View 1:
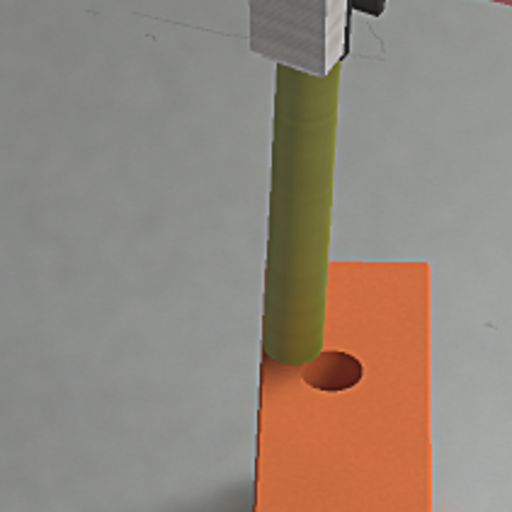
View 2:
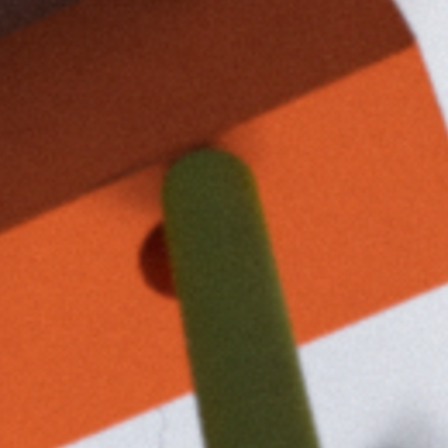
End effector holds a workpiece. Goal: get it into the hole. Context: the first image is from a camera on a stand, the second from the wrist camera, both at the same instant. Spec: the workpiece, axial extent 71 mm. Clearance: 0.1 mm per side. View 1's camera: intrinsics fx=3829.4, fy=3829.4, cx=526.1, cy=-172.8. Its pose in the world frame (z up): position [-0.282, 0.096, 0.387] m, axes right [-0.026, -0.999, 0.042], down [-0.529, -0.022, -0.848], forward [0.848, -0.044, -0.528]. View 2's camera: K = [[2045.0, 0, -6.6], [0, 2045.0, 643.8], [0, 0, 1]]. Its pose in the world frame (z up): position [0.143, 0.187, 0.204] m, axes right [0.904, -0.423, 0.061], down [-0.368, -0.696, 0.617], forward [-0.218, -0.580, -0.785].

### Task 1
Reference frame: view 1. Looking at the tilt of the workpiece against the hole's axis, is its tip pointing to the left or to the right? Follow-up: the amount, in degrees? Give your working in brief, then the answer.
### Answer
Tip at (292, 343)
30 mm back along its center line: (301, 180)
If it were straight, that would be at (295, 171)
The difference has a component of 7.0 px to the right
At about 7.39 px/mm, that's 7.0 / 7.39 = 0.9 mm
Its rear end leans asin(0.9 / 30) = 2° that way, so its tip points to the left
Answer: 2° left
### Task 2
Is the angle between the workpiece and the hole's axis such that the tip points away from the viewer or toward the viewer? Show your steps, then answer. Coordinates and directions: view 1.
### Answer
Tip at (292, 343)
30 mm back along its center line: (301, 180)
If it were straight, that would be at (295, 171)
The difference has a component of 7.6 px toward the viewer
At about 4.47 px/mm, that's 7.6 / 4.47 = 1.7 mm
Its rear end leans asin(1.7 / 30) = 3° that way, so its tip points away from the viewer
Answer: Away
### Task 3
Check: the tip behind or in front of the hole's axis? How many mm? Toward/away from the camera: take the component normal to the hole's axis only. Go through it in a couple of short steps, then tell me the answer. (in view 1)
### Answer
View 1: tip at (292, 343), hole at (331, 370)
View 2: tip at (208, 193), hole at (186, 256)
Let g be the gap along the axis, d the offset away from view 1's camera, and s the offset to the right in view 1
s ≈ -5.5 mm
In view 1 it looks 3.7 mm out along the axis: 0.77 g + 0.64 d = 3.7
In view 2 it looks 3.3 mm across the axis (right is positive): 0.99 d + 0.14 s = 3.3
Solving: g = 1.4 mm, d = 4.1 mm
Answer: 4.1 mm behind
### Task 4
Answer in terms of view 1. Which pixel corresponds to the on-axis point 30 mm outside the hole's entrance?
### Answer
(335, 199)
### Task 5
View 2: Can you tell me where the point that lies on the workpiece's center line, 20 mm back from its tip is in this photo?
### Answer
(234, 317)
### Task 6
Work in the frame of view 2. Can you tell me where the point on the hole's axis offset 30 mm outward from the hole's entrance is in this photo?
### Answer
(238, 437)
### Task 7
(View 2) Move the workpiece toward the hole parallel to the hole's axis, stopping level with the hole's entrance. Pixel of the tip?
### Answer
(206, 186)
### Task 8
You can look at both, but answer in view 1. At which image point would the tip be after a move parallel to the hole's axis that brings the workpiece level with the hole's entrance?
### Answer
(292, 351)
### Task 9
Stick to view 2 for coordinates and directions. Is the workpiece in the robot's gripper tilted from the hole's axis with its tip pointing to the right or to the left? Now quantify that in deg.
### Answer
3° right
